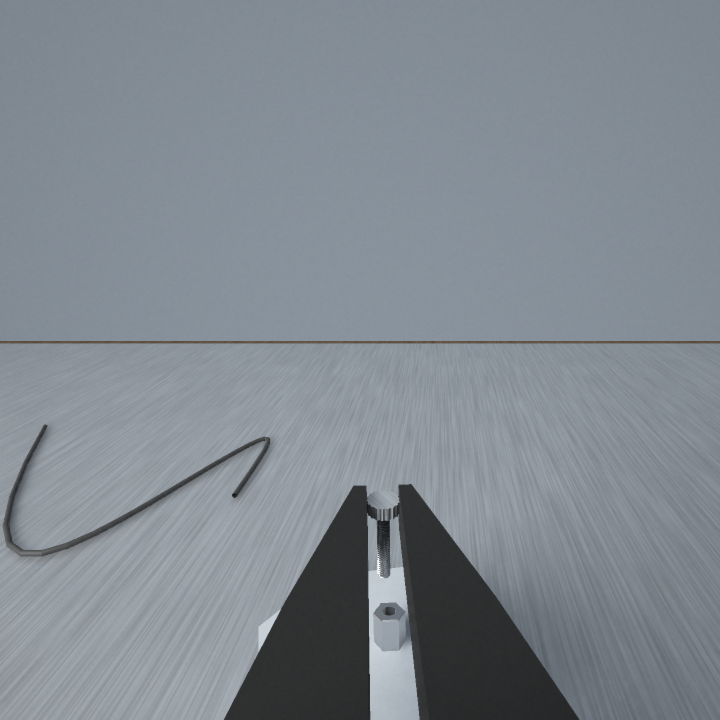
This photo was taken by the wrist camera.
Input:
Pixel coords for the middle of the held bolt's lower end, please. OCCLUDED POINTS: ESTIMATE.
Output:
(383, 574)
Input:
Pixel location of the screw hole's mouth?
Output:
(389, 611)
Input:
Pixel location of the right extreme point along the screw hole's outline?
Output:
(395, 611)
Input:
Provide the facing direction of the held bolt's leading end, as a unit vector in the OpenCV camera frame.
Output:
[0.02, 0.93, 0.36]
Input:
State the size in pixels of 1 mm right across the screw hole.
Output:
3.1
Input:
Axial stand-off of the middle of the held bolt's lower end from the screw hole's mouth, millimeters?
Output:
17.4 mm
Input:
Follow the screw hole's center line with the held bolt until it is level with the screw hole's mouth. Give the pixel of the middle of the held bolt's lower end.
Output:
(384, 624)
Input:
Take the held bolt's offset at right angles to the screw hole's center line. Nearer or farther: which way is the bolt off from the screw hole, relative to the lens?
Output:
Nearer
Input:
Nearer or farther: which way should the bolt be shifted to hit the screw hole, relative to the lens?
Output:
Farther
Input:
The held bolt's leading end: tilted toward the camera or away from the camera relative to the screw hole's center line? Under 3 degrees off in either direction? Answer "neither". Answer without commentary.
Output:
Away
